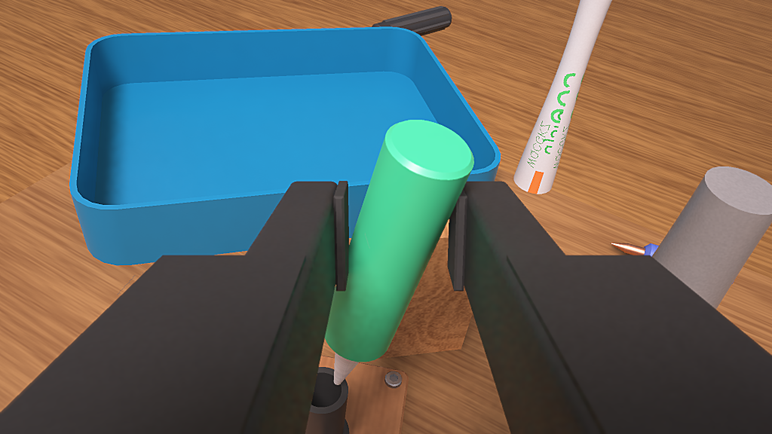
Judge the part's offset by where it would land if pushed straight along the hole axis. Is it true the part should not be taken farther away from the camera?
Yes

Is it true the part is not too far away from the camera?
No

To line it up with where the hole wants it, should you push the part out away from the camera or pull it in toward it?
Pull in

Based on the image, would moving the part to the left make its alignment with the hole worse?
No

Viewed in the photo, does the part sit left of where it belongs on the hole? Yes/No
No

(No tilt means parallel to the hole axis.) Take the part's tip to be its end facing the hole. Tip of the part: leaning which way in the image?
Left
